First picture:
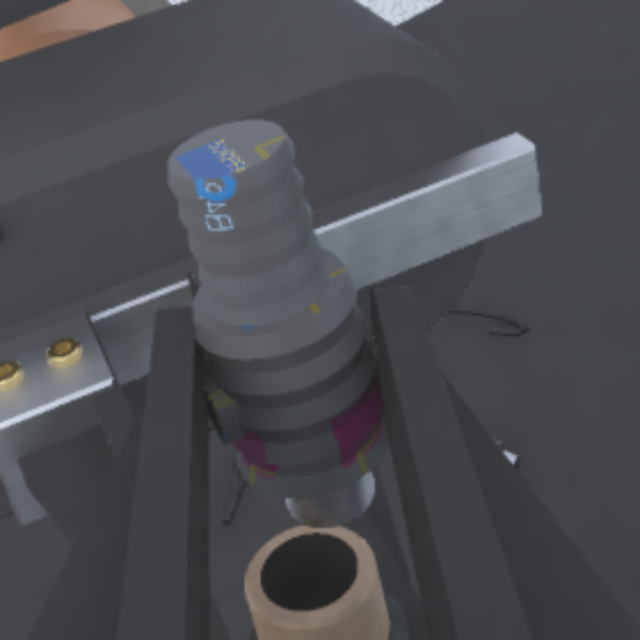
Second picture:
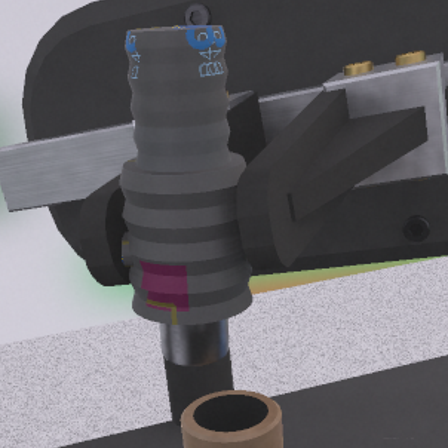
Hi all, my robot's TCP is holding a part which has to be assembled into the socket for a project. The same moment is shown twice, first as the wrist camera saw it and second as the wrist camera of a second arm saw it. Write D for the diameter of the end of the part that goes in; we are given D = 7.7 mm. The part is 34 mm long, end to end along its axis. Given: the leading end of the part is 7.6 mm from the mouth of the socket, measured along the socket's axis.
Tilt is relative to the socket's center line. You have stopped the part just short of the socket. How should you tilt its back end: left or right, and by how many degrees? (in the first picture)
Right, 2.4°
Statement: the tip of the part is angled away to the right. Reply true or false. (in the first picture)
true
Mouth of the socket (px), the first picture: (308, 570)
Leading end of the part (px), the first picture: (331, 495)
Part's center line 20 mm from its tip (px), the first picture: (272, 301)
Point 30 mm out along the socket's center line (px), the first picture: (233, 283)
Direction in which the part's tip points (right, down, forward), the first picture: [0.26, 0.89, 0.37]
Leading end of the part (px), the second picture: (195, 351)
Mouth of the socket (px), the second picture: (230, 412)
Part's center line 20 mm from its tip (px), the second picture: (184, 174)
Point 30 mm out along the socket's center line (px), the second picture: (206, 149)
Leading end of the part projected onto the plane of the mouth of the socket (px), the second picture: (201, 410)
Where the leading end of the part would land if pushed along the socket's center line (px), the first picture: (348, 563)
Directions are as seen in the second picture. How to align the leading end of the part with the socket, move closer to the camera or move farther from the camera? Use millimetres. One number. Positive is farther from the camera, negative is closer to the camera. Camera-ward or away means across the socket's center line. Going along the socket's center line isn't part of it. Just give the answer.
-1.1
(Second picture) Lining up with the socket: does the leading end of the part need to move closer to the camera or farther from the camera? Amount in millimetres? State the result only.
1.1 mm closer
